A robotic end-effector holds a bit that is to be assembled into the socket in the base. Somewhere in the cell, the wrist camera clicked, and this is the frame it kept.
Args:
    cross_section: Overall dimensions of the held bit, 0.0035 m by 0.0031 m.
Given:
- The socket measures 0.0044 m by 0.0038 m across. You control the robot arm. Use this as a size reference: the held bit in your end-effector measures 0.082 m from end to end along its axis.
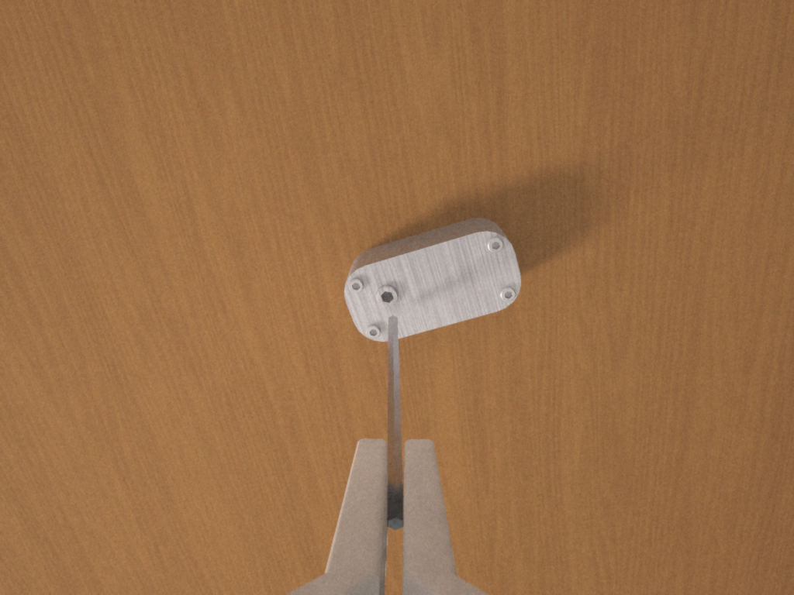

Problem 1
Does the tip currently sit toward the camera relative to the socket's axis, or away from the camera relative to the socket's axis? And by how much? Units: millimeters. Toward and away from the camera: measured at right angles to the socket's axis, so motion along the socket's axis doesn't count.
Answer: 7 mm away

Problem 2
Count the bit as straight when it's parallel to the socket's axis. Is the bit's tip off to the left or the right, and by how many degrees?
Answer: The left, 2°

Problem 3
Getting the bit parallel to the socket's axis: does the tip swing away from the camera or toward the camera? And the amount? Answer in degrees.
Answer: 2° away

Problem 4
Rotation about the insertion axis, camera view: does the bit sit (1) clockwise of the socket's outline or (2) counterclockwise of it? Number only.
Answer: 1

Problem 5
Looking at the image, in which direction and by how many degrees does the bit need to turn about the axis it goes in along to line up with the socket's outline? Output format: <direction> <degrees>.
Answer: counterclockwise 18

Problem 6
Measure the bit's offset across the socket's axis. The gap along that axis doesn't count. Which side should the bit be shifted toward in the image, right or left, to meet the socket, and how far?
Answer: Left, 3 mm

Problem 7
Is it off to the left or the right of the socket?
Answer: right

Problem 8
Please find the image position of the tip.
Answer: [392, 319]

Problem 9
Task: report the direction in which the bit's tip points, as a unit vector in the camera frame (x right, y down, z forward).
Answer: [-0.02, -0.41, 0.91]

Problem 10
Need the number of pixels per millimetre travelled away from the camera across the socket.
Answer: 2.8

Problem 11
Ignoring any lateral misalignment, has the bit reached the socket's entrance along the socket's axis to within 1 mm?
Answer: no

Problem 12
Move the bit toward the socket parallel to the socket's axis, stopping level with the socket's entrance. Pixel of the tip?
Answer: [393, 315]

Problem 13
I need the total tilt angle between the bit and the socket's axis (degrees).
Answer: 3
